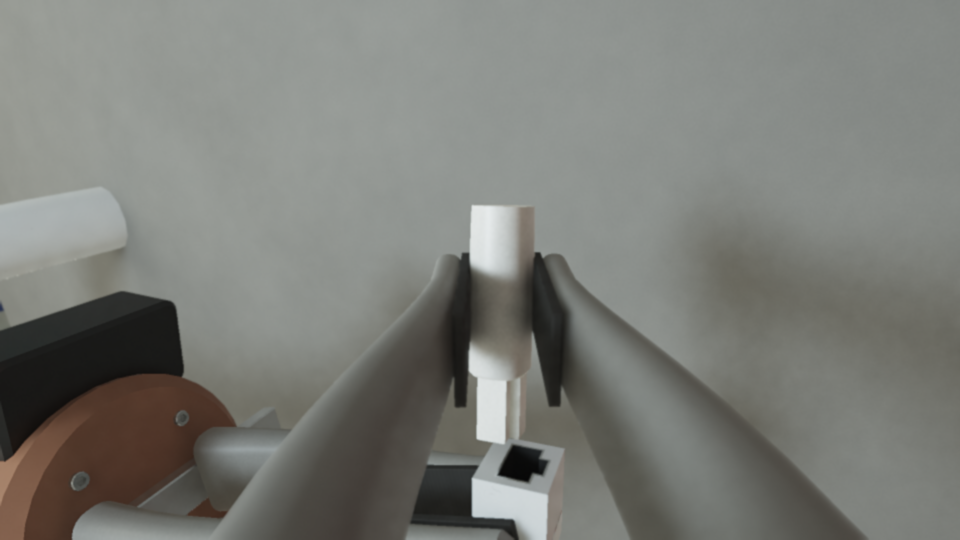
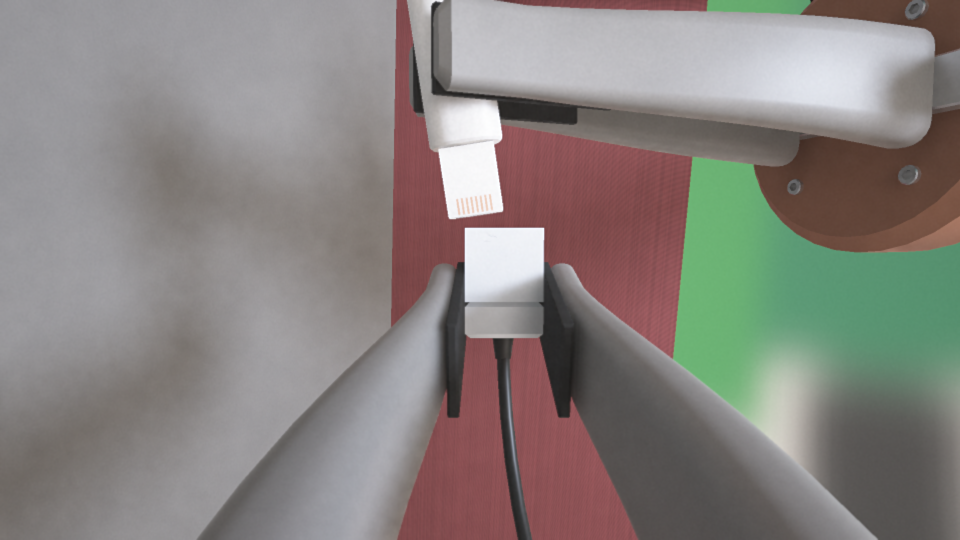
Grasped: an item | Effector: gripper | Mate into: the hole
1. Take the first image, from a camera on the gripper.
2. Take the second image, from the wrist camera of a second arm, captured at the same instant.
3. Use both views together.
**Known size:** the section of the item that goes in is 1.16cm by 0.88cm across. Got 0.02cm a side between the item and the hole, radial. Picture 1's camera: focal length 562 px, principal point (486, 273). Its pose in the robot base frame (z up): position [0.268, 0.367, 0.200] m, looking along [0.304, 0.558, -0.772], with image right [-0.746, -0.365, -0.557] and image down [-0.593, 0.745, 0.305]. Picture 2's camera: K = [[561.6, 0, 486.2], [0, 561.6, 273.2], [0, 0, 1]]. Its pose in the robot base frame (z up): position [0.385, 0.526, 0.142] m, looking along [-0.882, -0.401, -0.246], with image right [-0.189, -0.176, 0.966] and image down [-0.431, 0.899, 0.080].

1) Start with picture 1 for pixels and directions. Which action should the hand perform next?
Swing the item's back end 9° towards the camera, pivoting on its leading end. Move the item 5 mm right and 8 mm towards the camera. Then slide it straight in.
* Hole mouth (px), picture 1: (520, 462)
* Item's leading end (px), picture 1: (499, 432)
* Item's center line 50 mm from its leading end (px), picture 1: (503, 217)
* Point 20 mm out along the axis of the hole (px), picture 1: (521, 381)
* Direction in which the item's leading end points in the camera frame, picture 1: [-0.01, 0.99, 0.15]
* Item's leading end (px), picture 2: (476, 215)
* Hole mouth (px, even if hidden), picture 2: (503, 228)
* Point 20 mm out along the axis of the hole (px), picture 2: (503, 140)
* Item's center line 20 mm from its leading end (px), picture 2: (463, 122)
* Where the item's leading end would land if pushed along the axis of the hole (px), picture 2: (476, 228)
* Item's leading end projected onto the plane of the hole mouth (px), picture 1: (499, 442)
